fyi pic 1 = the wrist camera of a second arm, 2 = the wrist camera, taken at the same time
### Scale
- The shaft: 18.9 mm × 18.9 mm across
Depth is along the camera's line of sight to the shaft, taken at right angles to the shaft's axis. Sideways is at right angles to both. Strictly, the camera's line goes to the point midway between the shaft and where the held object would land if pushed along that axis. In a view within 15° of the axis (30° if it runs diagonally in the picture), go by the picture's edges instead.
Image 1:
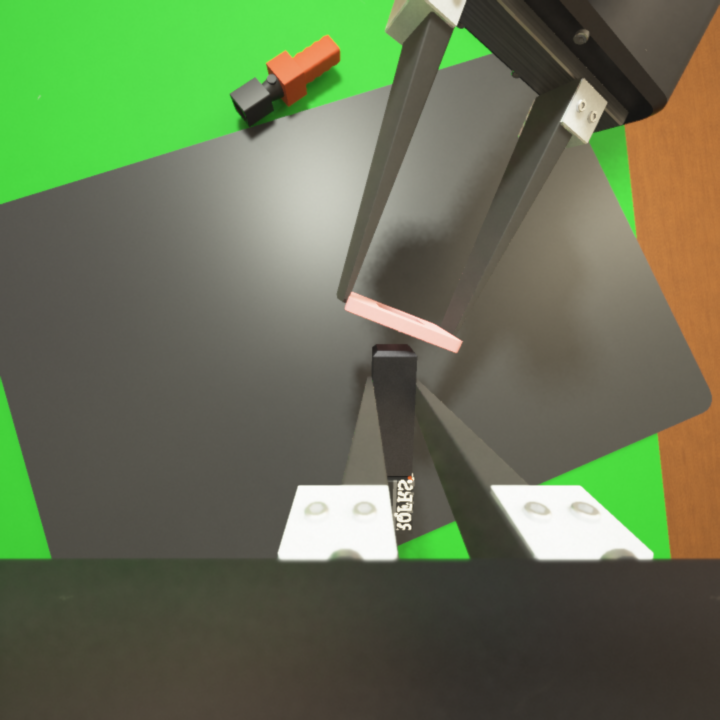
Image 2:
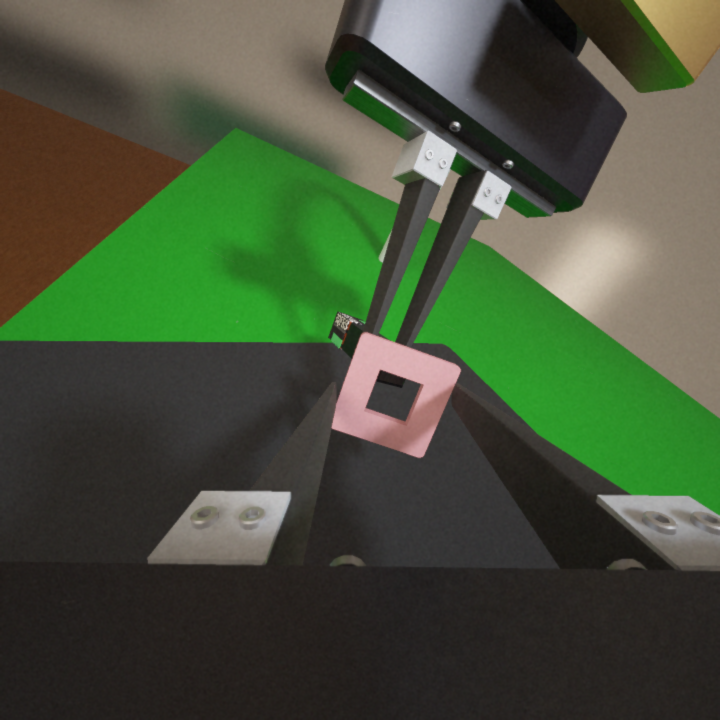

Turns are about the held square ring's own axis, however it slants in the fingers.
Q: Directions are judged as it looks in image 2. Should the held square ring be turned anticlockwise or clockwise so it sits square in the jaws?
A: Anticlockwise

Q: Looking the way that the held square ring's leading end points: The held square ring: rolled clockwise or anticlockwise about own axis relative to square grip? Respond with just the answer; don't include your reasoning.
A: Clockwise
